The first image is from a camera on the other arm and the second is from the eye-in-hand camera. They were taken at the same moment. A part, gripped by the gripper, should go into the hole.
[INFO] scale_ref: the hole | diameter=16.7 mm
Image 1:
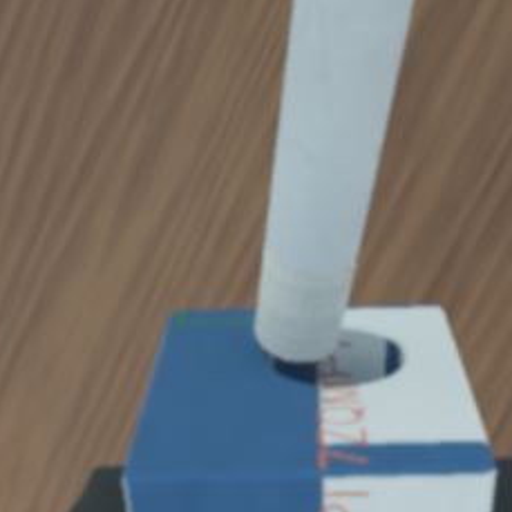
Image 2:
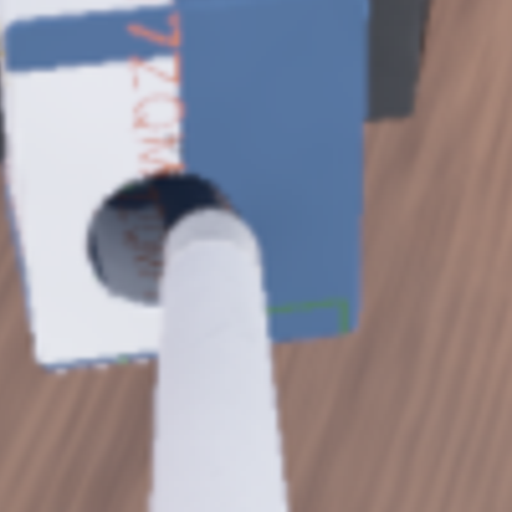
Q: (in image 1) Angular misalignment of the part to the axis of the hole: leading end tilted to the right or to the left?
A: Left
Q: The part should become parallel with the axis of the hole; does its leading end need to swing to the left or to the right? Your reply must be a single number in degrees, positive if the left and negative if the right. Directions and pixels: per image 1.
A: -9
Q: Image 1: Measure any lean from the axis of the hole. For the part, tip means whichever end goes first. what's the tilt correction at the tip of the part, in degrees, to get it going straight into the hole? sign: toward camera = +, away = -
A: +17°
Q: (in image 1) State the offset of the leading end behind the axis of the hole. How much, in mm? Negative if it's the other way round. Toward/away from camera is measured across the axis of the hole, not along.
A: 1.3
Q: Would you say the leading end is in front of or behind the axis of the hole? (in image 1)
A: Behind
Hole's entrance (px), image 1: (337, 353)
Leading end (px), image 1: (296, 338)
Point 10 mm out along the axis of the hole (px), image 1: (337, 274)
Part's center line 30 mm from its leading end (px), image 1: (336, 102)
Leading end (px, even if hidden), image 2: (211, 255)
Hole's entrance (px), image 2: (163, 242)
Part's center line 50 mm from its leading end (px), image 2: (215, 408)
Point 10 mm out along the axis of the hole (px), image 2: (178, 293)
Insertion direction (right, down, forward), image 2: [-0.19, -0.70, 0.69]
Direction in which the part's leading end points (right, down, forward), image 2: [-0.03, -0.47, 0.88]
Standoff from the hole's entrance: 1.5 mm
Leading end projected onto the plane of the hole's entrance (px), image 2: (208, 248)
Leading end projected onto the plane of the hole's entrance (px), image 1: (296, 349)
